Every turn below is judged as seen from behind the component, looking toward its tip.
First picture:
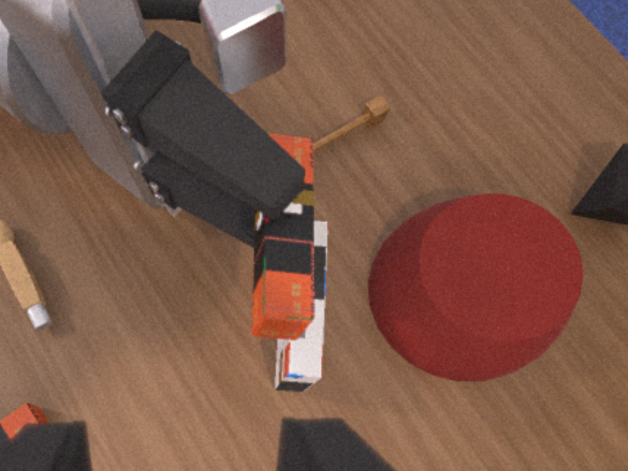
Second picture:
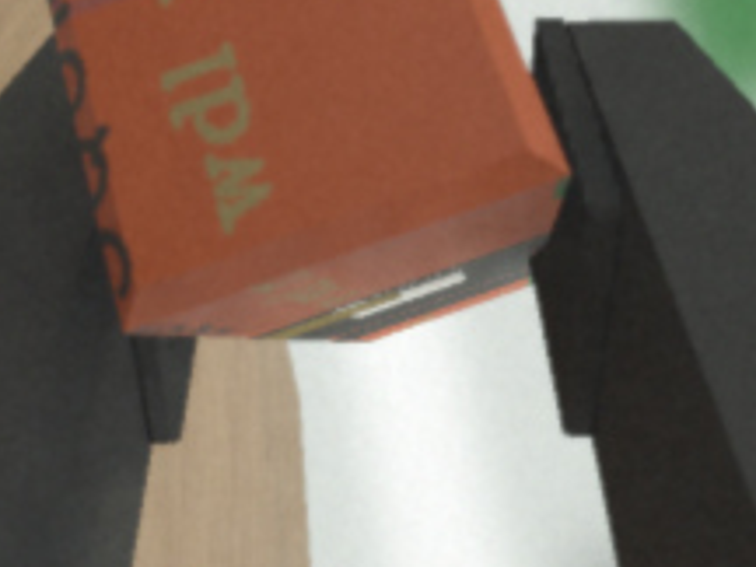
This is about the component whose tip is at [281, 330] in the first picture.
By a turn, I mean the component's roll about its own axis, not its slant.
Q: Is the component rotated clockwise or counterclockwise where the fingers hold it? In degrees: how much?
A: Counterclockwise, 17°
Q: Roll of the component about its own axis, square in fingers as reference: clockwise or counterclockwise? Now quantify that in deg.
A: Counterclockwise, 17°
